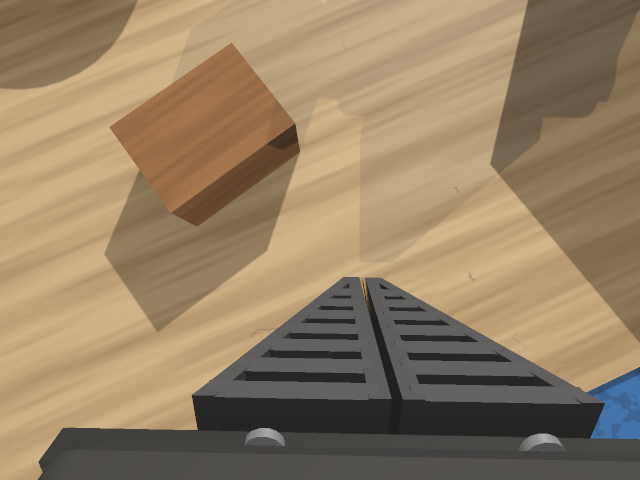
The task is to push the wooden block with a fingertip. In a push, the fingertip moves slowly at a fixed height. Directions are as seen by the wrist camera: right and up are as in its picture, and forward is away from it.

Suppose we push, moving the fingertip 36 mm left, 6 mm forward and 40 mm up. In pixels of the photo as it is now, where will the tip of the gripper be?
(230, 159)

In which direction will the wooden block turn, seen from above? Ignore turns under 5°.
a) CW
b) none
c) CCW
b

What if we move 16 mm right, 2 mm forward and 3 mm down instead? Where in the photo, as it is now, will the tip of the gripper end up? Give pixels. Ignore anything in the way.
(418, 313)

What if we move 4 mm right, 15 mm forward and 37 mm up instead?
(367, 173)
